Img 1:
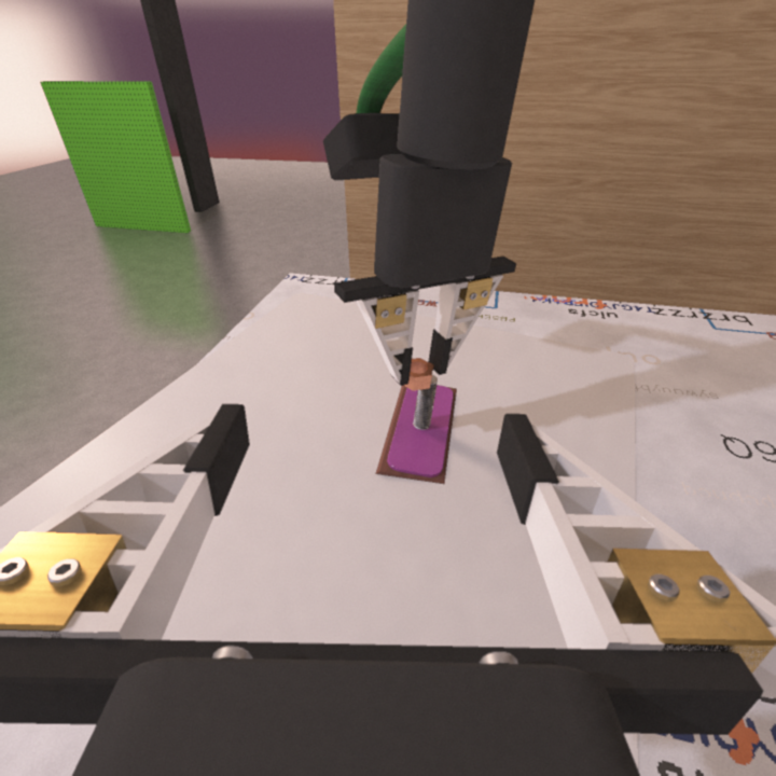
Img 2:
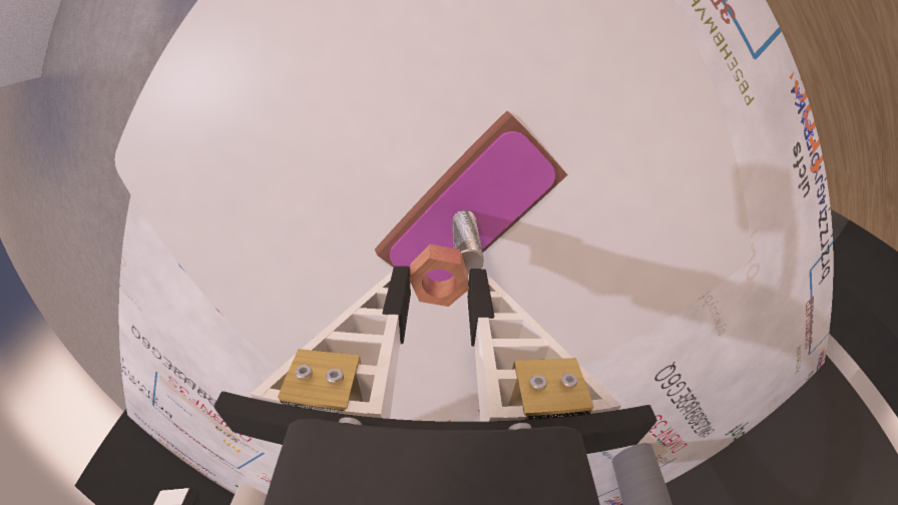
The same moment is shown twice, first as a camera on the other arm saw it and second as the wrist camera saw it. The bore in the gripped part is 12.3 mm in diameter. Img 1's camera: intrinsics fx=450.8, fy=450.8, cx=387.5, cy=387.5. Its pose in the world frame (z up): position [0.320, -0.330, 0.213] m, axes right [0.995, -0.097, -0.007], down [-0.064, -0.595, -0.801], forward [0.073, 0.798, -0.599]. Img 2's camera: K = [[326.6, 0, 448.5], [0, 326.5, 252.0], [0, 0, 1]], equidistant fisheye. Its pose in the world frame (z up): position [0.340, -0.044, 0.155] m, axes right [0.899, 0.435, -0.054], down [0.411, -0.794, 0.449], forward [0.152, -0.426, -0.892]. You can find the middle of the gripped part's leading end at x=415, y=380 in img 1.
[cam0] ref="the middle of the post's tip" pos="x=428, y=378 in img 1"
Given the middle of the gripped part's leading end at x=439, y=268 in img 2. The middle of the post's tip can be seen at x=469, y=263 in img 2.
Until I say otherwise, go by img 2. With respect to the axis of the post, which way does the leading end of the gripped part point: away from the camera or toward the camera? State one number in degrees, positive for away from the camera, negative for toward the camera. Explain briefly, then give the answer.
Leading end at x=439, y=268
10 mm back along its center line: x=439, y=283
If it were straight, that would be at x=439, y=283
The difference has a component of 0.2 px away from the camera
At about 2.3 px/mm, that's 0.2 / 2.3 = 0.1 mm
Its tail end leans asin(0.1 / 10) = 1° that way, so its leading end points toward the camera
=> -1

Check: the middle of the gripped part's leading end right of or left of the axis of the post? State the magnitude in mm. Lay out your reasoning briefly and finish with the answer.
Leading end at x=439, y=268, post at x=469, y=263
Gap along the axis ≈ 2.4 mm
Pushed straight on, it lands at x=439, y=264
Its miss has a component of 29.2 px left
Scale that way ≈ 2.59 px/mm
Offset = 29.2 / 2.59 = 11.3 mm
=> 11.3 mm left
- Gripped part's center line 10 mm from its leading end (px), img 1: x=417, y=367
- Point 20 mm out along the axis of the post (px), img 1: x=433, y=352
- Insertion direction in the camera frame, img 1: [-0.07, 0.79, 0.61]
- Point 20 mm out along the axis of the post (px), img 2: x=472, y=294
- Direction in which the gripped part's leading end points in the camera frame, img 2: [-0.01, -0.50, 0.86]
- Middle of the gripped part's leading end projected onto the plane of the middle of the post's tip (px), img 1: x=415, y=383

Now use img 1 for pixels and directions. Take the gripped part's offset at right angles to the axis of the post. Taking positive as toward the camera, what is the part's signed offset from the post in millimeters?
+7.7 mm
